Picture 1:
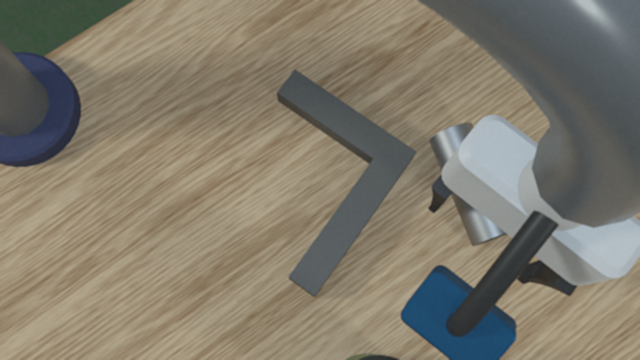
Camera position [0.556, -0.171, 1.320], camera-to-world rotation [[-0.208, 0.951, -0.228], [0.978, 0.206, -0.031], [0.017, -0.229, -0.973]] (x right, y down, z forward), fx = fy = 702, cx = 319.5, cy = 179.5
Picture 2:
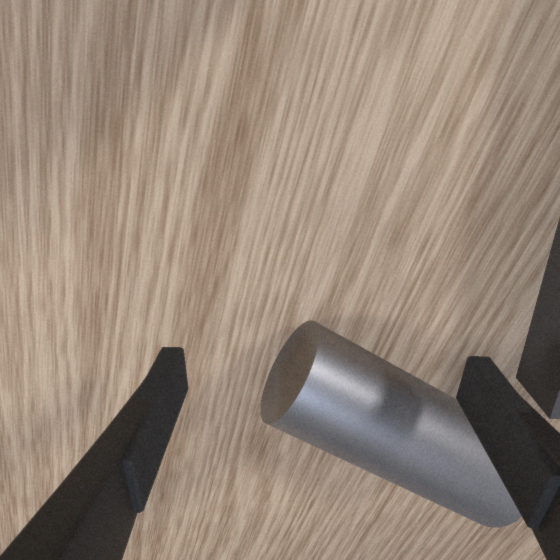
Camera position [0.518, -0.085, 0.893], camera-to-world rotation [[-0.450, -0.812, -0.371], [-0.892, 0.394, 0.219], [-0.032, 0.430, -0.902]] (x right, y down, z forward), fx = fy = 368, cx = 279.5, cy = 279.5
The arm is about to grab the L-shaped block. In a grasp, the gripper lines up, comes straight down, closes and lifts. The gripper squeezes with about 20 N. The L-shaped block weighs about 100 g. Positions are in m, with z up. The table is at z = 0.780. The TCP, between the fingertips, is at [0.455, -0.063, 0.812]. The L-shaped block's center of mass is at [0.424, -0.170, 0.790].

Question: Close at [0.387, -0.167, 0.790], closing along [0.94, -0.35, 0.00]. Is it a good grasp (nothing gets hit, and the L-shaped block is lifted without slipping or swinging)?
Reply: Yes.
